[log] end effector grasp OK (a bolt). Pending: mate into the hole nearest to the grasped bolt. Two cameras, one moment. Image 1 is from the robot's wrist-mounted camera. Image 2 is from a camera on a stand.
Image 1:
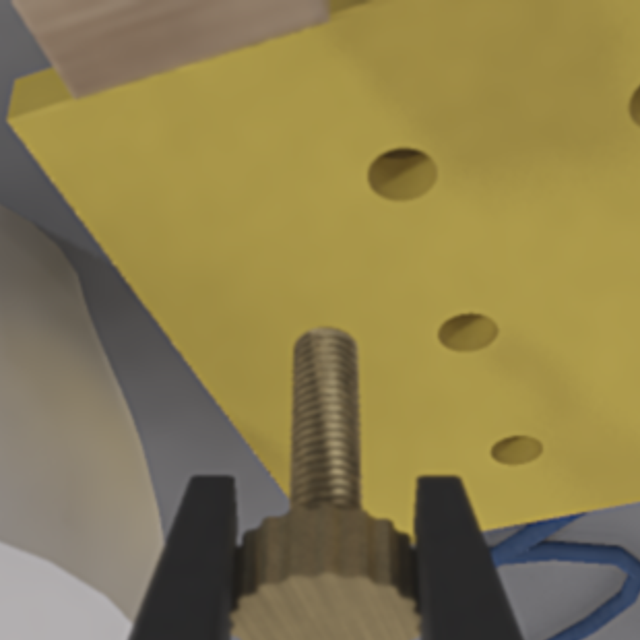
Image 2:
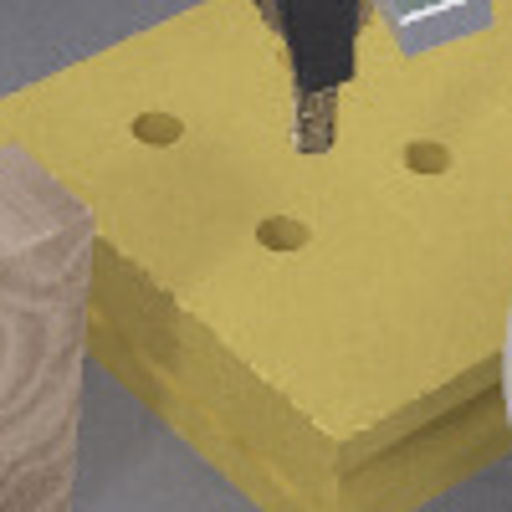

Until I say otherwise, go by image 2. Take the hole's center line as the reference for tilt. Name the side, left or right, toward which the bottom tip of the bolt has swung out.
right

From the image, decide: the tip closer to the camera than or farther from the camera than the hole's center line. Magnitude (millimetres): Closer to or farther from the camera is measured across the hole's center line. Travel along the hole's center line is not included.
closer, 7.5 mm

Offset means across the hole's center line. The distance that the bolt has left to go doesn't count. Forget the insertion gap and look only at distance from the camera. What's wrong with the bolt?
Too close to the camera.
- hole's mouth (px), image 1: (402, 175)
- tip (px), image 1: (325, 348)
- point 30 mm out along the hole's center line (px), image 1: (416, 417)
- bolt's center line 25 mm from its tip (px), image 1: (325, 586)
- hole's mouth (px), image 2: (282, 233)
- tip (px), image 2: (312, 141)
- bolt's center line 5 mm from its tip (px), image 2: (313, 112)
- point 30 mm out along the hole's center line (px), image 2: (303, 61)
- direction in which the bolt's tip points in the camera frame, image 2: [-0.07, 0.78, 0.62]
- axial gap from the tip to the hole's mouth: 23.1 mm
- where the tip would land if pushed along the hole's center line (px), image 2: (296, 274)
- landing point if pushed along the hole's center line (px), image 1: (324, 168)

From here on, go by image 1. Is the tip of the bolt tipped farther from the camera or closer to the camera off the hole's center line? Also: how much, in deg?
farther, 4°

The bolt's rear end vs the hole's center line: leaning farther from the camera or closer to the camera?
closer

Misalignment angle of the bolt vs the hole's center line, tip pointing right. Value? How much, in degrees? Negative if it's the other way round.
0
